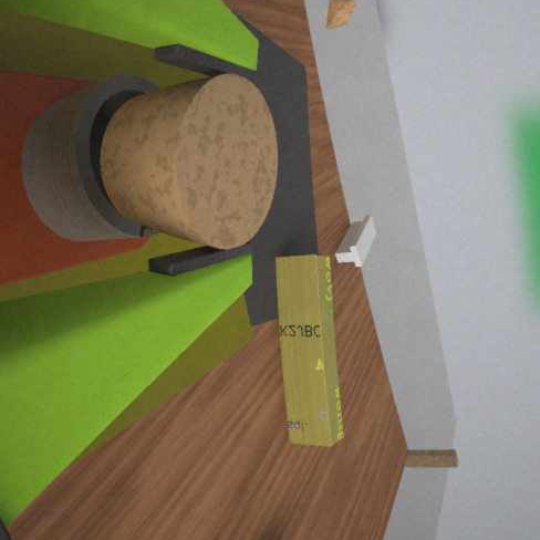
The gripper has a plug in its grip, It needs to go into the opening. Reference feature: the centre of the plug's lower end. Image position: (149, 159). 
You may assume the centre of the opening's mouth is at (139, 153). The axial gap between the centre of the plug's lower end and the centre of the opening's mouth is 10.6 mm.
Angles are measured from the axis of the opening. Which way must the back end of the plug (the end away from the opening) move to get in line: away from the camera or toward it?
Away from the camera

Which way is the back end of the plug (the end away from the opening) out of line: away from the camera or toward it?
Toward it

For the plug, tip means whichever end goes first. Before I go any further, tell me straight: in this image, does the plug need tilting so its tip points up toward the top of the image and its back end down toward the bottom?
No

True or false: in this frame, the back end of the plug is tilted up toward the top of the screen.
False

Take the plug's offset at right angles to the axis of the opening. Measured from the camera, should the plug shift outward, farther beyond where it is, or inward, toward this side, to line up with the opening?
Outward

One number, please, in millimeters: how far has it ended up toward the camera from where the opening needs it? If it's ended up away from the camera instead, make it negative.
+7.5 mm

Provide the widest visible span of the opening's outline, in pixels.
131

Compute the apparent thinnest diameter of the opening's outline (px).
90

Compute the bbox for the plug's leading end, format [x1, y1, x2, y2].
[100, 94, 189, 223]

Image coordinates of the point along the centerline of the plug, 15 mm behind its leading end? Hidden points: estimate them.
(197, 160)

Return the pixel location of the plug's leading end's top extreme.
(143, 94)

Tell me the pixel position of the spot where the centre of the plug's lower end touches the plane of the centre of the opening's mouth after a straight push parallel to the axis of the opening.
(120, 166)
